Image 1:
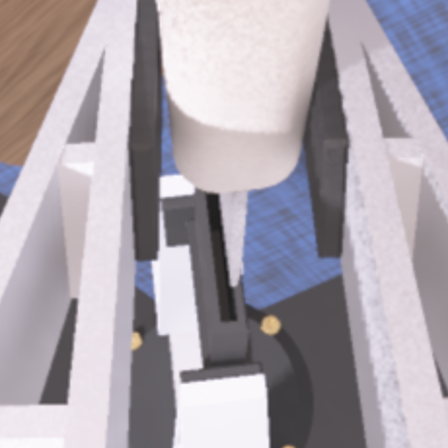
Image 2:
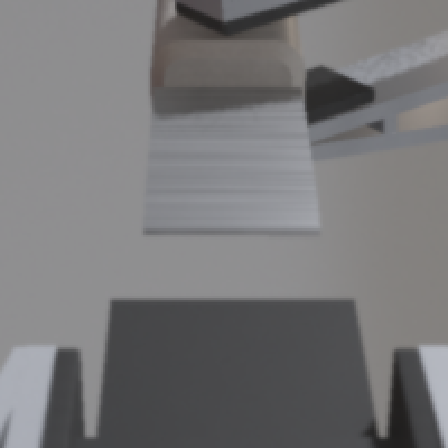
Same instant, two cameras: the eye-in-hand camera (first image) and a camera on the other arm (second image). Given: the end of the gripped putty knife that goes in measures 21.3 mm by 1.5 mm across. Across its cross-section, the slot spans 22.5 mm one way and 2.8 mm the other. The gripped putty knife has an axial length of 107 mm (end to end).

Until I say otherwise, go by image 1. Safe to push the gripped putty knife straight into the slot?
Yes. It's lined up and straight, so guide it straight in.
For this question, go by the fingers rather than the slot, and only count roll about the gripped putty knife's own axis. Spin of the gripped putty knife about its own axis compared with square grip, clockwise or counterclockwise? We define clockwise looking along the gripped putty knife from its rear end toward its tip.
counterclockwise
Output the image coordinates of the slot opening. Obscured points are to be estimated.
[220, 252]
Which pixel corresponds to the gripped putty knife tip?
[224, 214]
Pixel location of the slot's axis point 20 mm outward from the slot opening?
[222, 215]
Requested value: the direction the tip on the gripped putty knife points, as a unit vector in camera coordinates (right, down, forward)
[0.01, 0.42, 0.91]
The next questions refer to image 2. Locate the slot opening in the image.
[232, 321]
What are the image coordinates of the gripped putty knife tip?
[231, 232]
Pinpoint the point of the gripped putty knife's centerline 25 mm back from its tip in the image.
[229, 147]
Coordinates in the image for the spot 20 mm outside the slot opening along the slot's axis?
[229, 235]
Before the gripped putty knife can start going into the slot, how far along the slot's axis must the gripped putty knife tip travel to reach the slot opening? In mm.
21.5 mm
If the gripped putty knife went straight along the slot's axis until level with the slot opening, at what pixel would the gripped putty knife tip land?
[235, 324]
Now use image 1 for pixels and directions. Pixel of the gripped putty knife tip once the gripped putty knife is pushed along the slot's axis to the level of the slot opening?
[223, 254]
